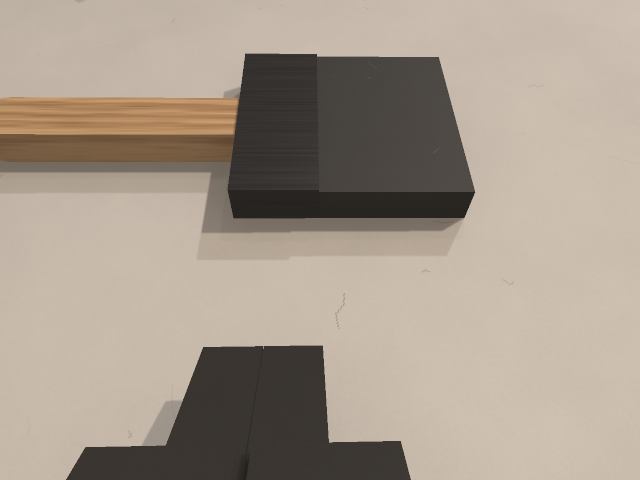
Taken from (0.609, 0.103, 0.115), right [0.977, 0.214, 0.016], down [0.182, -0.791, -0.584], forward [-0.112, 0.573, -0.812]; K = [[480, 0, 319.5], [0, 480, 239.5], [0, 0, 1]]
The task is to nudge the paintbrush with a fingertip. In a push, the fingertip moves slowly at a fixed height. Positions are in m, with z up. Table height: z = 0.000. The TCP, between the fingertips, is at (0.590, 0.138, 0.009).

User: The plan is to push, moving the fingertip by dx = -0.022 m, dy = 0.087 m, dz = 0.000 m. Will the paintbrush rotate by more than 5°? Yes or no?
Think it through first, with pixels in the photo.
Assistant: The push goes from (264, 378) to (274, 116).
In the photo, it goes mostly up.
The center of mass is at (274, 129). Projected to the push's height, it's at (274, 123).
The push's line passes through the center of mass.
Pushing up, through the center of mass, slides it with almost no turn.
Answer: No

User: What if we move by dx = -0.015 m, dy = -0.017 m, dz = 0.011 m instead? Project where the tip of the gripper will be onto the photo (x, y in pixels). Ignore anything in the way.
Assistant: (157, 424)

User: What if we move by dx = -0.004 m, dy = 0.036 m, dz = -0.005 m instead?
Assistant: (288, 257)

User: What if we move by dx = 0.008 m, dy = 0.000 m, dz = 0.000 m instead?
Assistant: (300, 385)
